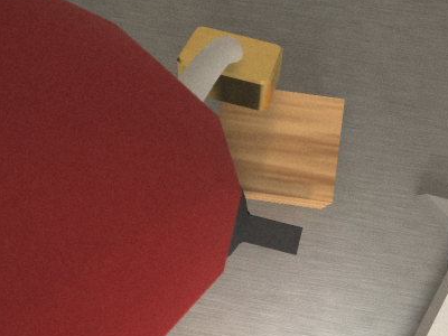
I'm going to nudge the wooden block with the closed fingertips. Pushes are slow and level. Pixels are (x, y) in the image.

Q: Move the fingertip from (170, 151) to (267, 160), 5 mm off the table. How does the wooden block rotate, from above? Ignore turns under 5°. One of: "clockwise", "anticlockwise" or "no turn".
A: no turn
